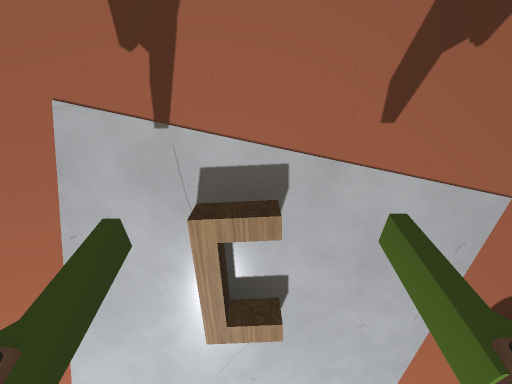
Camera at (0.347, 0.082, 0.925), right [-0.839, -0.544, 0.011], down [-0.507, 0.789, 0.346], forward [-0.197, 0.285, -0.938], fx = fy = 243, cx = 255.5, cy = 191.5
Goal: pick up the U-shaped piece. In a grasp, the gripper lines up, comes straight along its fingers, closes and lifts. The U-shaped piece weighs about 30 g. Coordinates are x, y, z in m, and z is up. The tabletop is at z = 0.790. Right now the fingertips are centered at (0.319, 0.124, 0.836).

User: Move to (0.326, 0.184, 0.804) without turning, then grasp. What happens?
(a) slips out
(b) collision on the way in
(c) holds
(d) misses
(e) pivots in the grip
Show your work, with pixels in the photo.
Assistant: Open fingertips: (102, 275) and (278, 272)
Their height above the table: 0.014 m
Way in: clear.
The fingers overlap it by 0.011 m from their tips.
Width at the pads: 0.013 m
Once gripped, the pads press on it head-on.
Weight: about 30 g
Center of mass: (230, 275)
The pads can hold that.
Answer: c

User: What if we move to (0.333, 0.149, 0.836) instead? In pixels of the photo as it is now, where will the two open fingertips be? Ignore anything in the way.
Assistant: (72, 261) and (318, 257)
